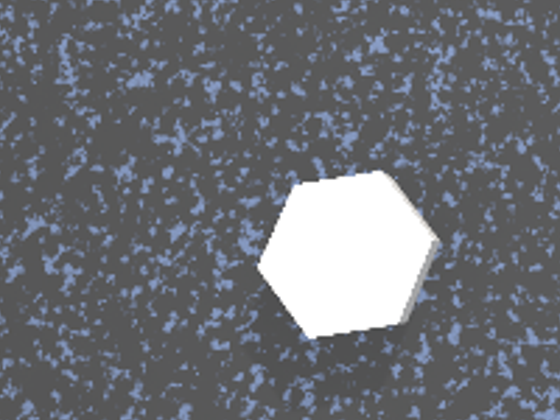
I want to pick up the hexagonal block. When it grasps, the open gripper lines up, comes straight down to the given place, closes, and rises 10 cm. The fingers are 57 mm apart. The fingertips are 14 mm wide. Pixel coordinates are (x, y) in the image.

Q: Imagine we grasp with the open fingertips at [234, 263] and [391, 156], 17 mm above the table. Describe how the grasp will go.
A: The fingers miss it, and close on air.
